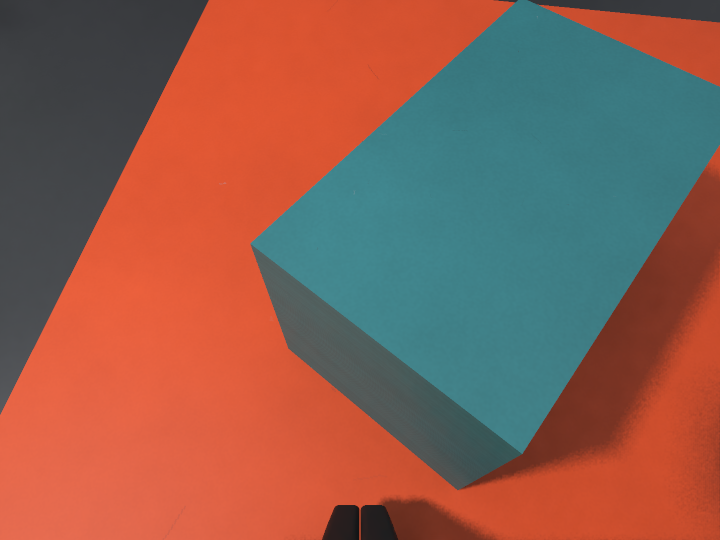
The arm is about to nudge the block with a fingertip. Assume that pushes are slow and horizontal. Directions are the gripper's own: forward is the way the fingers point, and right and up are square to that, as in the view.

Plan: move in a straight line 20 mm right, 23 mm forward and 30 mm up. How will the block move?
It slides along with almost no turn.
